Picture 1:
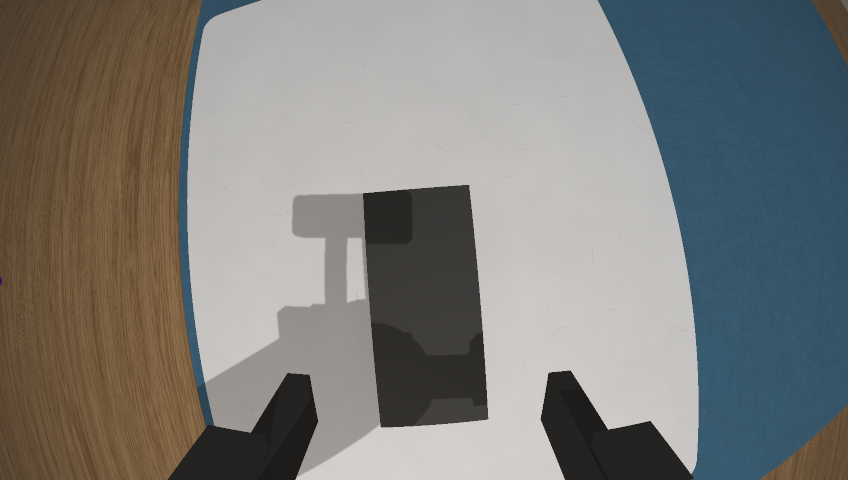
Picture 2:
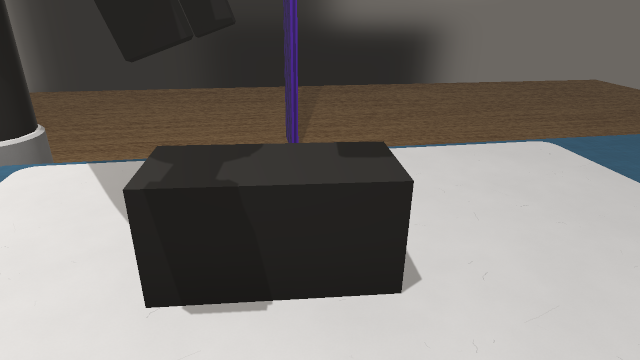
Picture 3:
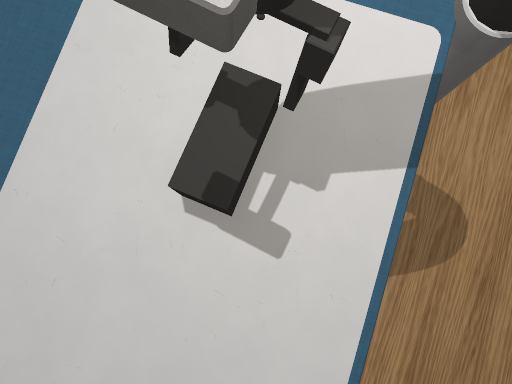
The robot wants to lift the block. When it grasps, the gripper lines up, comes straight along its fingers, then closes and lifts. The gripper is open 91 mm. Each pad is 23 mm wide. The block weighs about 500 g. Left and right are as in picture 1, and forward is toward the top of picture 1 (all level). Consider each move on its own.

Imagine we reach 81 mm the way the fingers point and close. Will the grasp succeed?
Yes.

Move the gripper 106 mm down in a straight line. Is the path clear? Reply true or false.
true

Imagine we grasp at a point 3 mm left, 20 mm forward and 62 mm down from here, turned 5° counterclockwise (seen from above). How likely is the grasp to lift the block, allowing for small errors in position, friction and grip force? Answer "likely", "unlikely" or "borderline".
borderline

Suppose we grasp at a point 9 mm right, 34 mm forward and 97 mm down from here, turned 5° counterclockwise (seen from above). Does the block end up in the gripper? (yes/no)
yes

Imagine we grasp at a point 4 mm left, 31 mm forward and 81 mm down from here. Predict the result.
It's held firmly, and lifts cleanly.

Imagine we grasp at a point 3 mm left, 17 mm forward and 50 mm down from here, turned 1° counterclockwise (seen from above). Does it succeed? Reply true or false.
false
